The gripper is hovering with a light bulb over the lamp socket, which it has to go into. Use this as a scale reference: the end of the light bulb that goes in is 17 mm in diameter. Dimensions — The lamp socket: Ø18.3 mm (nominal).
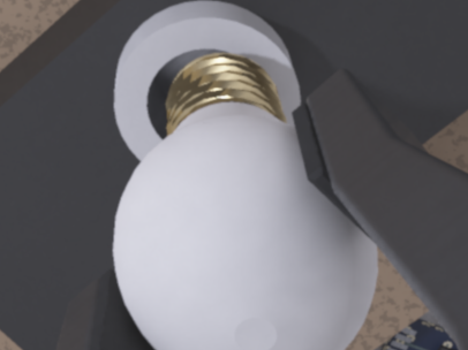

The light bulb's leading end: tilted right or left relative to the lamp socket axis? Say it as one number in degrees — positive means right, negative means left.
0

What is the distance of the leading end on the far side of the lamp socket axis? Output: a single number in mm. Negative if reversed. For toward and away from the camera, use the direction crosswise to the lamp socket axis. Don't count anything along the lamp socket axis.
-1.5

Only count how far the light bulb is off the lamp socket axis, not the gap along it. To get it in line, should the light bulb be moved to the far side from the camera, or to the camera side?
To the far side from the camera, 1.5 mm.

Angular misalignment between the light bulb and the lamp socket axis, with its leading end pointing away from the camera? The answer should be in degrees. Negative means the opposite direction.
0

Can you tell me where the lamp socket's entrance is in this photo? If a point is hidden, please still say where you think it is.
(206, 104)

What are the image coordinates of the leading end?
(222, 102)

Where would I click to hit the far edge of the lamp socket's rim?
(213, 157)

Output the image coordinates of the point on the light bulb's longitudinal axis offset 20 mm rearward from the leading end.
(232, 173)

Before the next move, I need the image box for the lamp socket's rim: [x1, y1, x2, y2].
[146, 48, 267, 157]

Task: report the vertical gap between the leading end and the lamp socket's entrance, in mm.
2.8

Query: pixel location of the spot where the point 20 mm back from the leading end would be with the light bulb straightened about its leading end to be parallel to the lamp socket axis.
(232, 173)

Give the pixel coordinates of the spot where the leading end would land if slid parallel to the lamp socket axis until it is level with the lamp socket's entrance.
(221, 93)
